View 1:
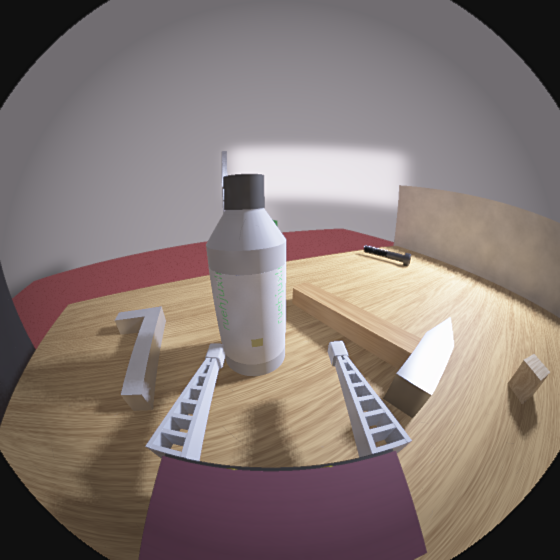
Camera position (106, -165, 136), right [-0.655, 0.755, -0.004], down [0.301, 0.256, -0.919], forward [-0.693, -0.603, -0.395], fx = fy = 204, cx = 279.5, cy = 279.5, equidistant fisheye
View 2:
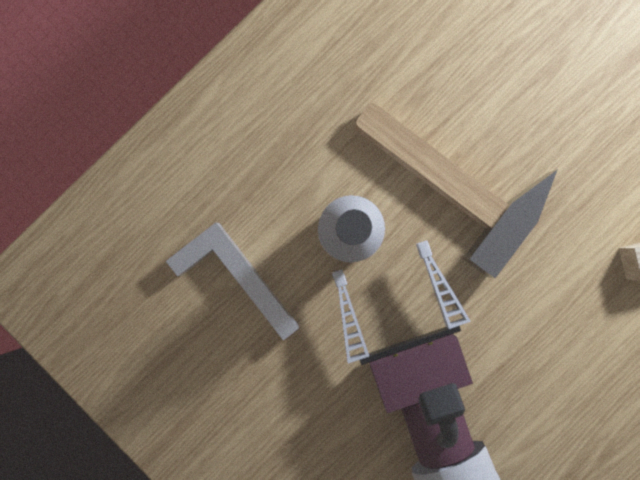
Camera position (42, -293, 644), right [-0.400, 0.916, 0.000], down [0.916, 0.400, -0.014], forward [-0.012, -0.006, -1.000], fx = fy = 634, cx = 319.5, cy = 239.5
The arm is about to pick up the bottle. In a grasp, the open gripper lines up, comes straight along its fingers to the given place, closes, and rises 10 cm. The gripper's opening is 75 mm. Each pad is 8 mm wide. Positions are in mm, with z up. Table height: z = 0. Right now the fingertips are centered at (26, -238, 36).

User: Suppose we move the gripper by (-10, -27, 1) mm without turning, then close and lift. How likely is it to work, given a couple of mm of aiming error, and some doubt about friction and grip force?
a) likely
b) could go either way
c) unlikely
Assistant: b
